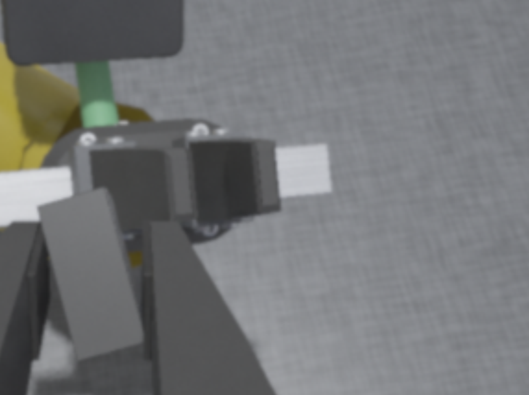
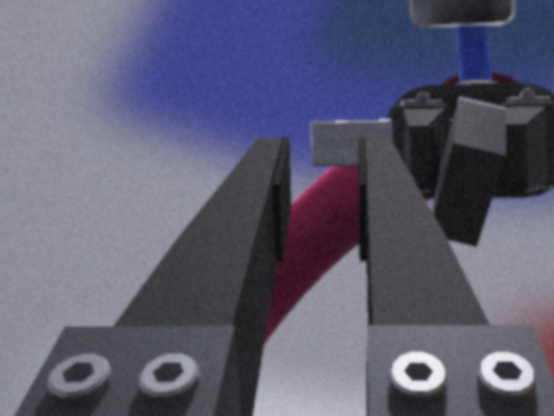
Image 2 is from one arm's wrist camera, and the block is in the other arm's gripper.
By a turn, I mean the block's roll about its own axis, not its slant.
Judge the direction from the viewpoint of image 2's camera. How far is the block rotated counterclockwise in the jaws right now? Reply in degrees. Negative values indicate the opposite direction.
-16

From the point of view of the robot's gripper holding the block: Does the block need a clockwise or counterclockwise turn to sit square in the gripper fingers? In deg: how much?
Clockwise, 16°

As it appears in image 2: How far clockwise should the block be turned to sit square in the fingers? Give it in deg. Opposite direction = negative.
-16

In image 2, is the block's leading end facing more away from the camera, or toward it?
Toward

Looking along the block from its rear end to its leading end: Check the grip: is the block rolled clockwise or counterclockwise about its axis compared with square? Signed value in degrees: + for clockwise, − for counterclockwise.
-16
